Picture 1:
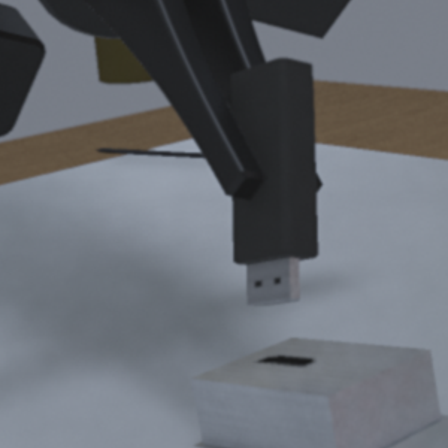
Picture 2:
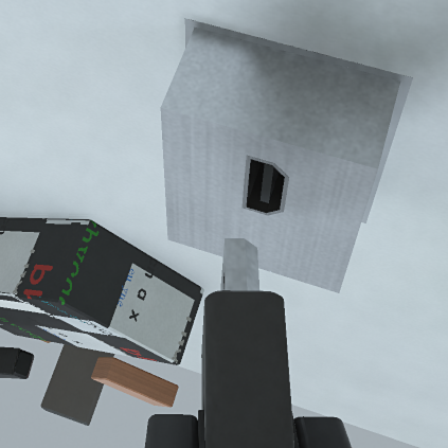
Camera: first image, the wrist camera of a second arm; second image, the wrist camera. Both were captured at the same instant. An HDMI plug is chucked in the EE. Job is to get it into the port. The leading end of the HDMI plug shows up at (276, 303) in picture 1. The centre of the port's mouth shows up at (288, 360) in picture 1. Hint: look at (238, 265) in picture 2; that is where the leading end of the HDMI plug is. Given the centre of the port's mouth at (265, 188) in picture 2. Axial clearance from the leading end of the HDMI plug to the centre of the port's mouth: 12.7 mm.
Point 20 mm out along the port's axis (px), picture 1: (271, 269)
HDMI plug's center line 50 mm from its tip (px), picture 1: (271, 73)
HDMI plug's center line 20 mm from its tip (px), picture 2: (243, 406)
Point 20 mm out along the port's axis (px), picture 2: (223, 314)
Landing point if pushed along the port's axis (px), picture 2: (264, 187)
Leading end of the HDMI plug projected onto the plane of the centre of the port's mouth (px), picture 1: (286, 360)
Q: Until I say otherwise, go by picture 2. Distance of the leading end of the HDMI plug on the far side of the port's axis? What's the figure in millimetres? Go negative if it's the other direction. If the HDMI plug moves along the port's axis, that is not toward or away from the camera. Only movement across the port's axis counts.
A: -0.2
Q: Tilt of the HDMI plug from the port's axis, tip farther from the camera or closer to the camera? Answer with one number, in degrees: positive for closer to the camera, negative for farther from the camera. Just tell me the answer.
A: -10
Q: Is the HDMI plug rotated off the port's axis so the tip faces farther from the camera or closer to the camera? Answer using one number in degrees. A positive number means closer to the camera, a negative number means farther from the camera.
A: -10
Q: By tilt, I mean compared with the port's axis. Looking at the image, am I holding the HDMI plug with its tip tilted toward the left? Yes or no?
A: Yes
